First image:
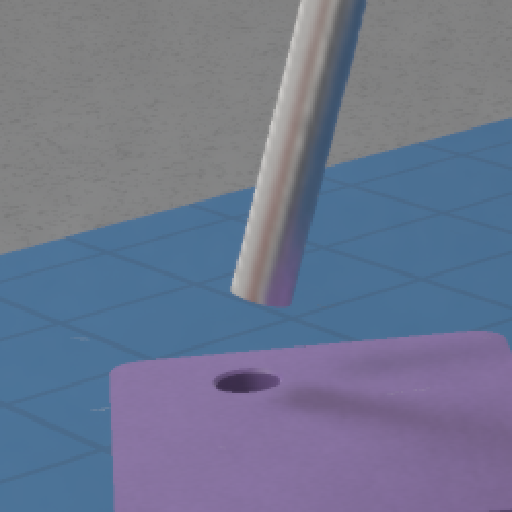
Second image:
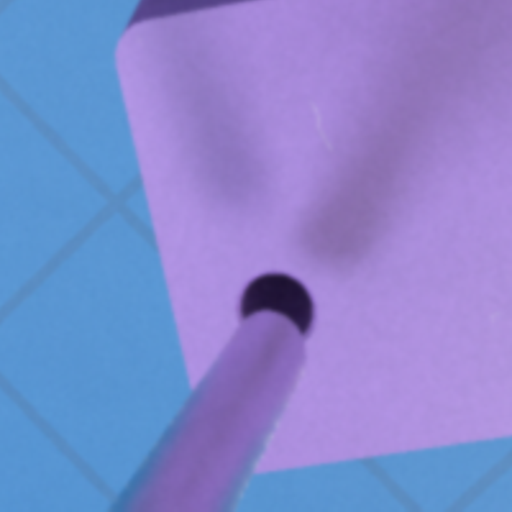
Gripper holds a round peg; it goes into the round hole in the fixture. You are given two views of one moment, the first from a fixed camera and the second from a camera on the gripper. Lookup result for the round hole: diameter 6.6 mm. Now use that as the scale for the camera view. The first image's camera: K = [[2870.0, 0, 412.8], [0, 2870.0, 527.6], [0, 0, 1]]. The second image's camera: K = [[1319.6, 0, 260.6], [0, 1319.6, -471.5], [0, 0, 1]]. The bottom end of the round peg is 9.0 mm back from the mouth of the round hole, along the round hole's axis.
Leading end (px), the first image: (261, 296)
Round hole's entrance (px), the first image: (247, 380)
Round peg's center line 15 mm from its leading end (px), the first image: (296, 154)
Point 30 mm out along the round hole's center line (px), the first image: (223, 94)
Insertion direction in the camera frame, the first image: [0.06, 0.92, 0.39]
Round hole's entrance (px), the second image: (276, 310)
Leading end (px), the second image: (268, 354)
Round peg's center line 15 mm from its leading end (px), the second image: (226, 424)
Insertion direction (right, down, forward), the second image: [0.10, -0.03, 0.99]
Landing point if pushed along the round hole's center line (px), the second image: (278, 287)
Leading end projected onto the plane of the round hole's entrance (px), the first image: (268, 380)

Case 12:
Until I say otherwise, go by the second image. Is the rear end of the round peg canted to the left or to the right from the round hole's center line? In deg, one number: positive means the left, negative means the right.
8

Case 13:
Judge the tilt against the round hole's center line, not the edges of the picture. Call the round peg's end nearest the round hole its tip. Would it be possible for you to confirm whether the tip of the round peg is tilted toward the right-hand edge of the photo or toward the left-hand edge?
It is tilted toward the right-hand edge.

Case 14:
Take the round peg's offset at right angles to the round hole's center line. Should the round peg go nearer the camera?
No

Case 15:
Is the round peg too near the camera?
Yes

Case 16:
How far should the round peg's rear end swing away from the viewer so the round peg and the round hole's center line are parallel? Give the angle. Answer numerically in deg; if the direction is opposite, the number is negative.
16

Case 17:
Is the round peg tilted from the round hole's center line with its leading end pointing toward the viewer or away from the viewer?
Away
